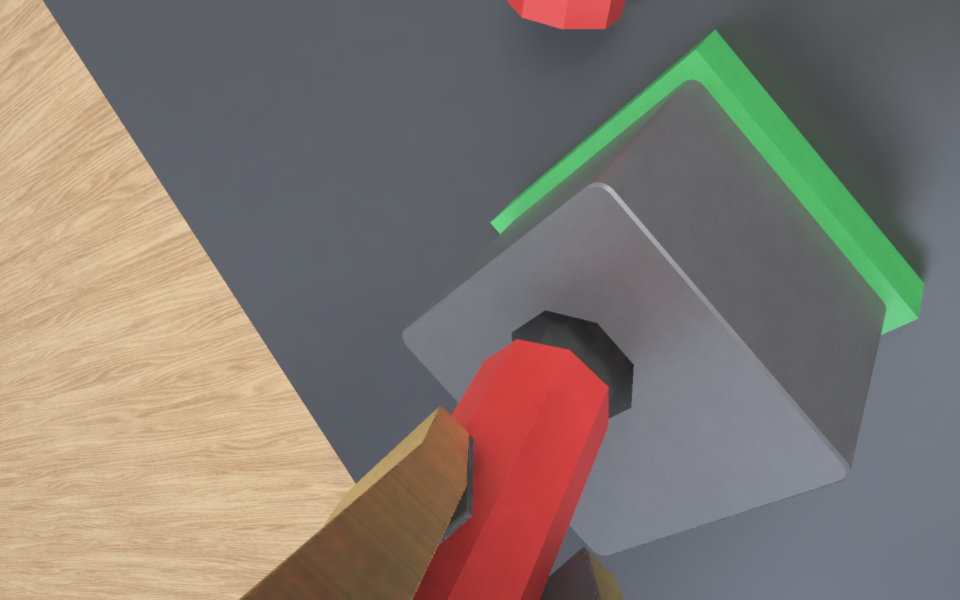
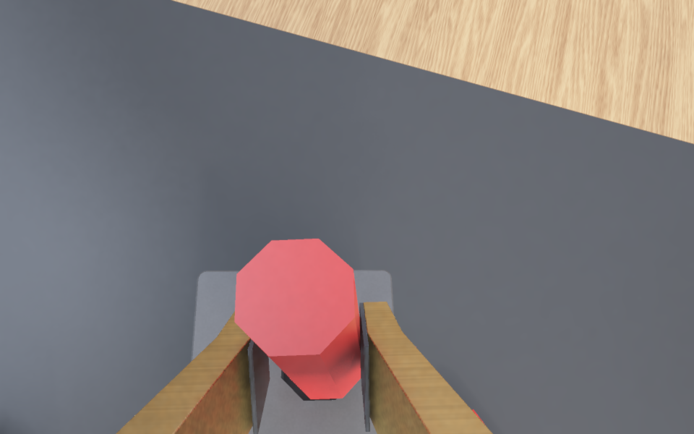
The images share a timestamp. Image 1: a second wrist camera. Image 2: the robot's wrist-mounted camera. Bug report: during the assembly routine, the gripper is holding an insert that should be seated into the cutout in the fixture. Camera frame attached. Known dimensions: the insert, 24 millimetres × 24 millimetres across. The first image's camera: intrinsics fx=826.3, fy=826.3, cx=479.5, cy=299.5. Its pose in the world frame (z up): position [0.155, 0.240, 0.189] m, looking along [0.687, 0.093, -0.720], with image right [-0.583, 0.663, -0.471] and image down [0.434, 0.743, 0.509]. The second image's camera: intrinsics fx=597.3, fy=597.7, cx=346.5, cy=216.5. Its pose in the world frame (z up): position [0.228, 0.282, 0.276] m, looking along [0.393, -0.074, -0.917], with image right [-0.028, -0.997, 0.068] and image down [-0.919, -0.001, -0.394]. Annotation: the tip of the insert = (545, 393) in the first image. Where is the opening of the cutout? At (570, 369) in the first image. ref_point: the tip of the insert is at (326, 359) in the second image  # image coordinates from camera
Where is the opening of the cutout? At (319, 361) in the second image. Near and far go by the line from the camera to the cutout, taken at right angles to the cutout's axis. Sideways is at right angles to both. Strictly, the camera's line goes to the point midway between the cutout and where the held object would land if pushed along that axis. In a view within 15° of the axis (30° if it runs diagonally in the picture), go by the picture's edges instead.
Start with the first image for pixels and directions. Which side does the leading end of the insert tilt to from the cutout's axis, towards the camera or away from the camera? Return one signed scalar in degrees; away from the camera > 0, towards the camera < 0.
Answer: -2

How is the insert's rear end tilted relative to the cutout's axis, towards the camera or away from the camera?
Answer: Away

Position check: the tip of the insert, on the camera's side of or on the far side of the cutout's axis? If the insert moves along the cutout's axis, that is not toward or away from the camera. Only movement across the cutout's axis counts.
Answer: Camera's side

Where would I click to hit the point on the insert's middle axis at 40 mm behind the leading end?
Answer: (458, 570)

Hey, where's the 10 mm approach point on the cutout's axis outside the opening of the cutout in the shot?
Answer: (549, 399)

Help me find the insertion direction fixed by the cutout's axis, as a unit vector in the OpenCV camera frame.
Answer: [0.47, -0.51, 0.72]

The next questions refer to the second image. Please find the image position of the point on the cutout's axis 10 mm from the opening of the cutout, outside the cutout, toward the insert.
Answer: (320, 355)

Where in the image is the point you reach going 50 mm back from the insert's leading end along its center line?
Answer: (309, 325)

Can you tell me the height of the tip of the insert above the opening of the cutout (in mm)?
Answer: 11 mm

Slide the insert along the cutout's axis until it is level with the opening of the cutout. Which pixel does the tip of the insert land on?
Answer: (324, 365)

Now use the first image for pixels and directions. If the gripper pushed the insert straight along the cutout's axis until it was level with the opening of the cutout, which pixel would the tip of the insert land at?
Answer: (569, 359)
